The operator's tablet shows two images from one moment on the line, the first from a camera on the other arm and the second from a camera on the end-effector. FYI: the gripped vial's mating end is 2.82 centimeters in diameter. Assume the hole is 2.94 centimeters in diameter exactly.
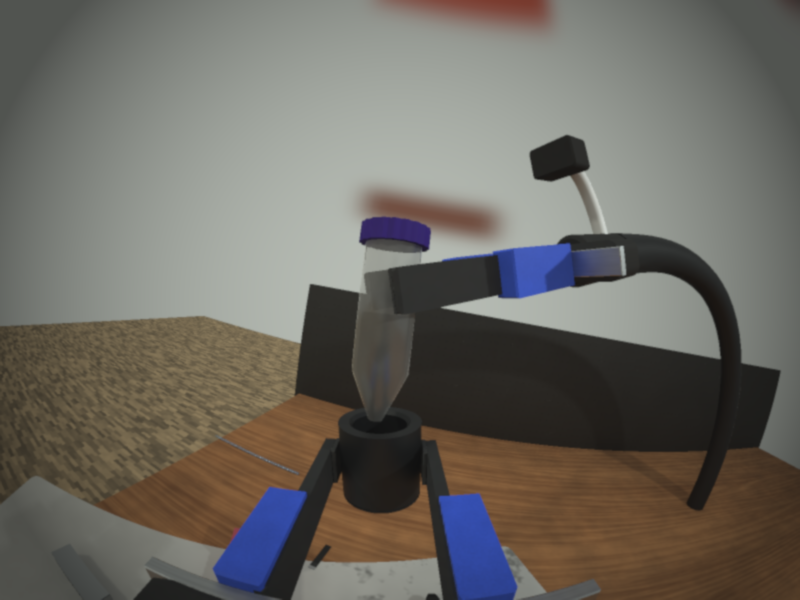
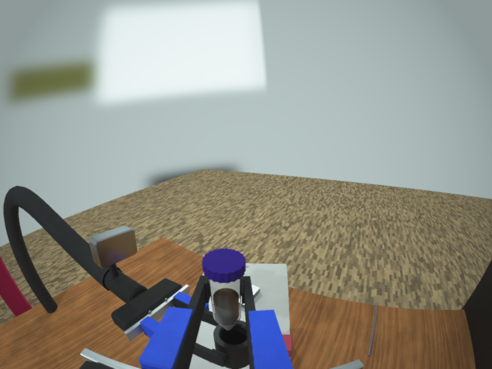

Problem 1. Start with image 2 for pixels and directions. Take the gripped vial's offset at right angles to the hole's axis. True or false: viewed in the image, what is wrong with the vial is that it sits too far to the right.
False
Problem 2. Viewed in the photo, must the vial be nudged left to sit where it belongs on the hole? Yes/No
No
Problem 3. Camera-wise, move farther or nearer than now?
Nearer
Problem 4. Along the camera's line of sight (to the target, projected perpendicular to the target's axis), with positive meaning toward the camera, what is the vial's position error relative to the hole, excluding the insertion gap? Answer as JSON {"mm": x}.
{"mm": -5.3}
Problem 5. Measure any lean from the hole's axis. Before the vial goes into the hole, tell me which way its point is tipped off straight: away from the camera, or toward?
Away
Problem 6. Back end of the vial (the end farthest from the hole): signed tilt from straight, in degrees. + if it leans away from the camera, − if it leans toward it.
-7°
